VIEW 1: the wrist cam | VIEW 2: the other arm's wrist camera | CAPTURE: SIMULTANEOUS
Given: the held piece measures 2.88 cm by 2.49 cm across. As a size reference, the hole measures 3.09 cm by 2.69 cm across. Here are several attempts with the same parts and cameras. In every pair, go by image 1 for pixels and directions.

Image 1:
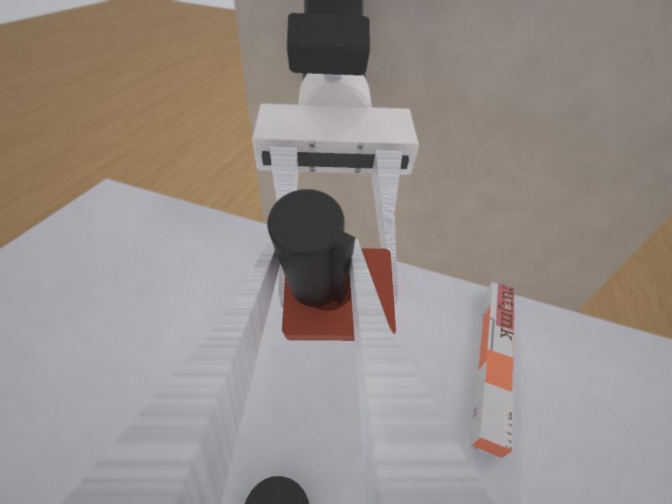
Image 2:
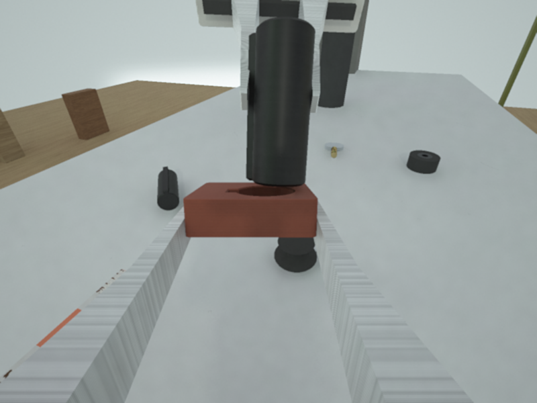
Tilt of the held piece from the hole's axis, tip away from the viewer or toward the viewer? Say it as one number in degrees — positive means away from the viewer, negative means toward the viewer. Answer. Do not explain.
1

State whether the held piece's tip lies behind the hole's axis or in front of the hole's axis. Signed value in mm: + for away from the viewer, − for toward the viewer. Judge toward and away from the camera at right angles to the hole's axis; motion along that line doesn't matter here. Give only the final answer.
-1.1
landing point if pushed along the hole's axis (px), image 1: x=315, y=285
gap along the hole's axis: 3.2 mm

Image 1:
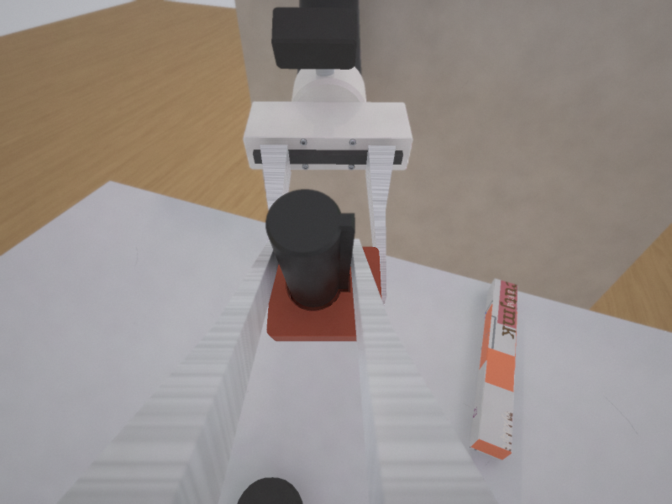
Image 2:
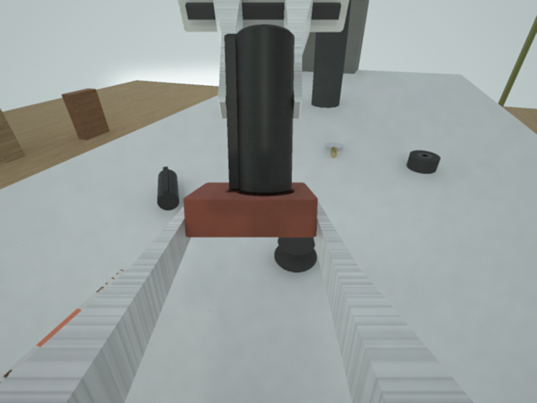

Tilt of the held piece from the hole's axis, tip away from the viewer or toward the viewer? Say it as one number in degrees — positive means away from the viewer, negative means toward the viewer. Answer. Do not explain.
0

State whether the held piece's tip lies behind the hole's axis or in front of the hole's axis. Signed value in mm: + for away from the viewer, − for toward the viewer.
0.0
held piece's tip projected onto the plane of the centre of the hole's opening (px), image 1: x=314, y=283
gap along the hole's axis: 0.1 mm

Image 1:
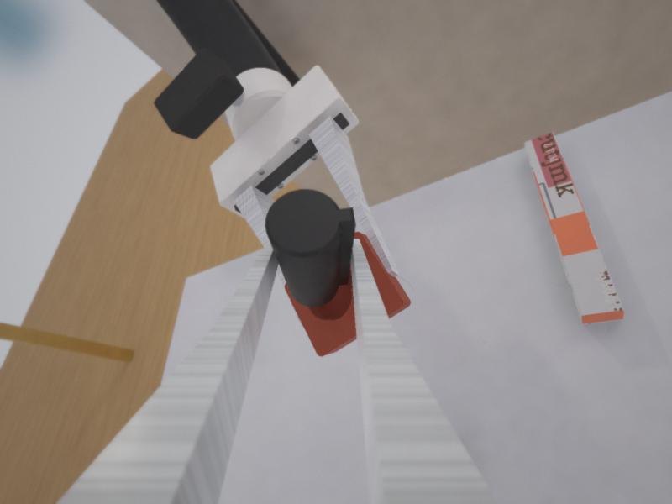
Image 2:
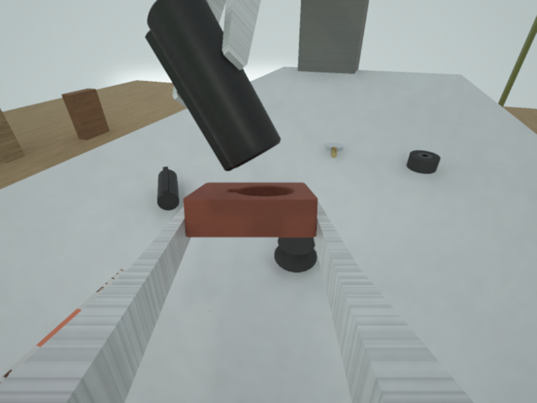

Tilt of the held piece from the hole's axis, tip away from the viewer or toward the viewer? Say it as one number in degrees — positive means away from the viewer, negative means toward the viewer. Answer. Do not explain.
25

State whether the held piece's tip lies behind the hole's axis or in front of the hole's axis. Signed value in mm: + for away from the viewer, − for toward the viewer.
0.0
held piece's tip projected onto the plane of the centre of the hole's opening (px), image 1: x=328, y=284
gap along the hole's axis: 16.3 mm
